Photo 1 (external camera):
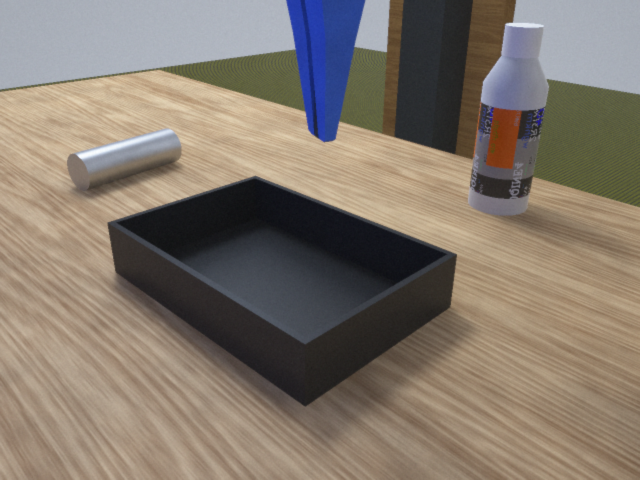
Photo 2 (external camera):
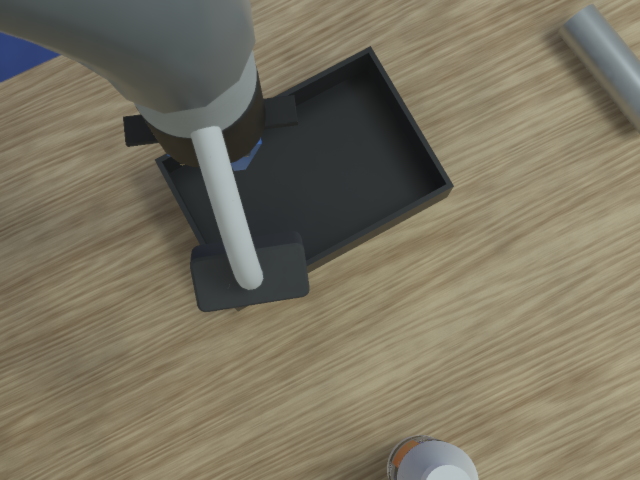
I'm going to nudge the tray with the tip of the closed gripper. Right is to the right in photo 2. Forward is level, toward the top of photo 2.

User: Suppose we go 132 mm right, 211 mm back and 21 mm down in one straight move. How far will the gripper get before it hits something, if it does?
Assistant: About 208 mm
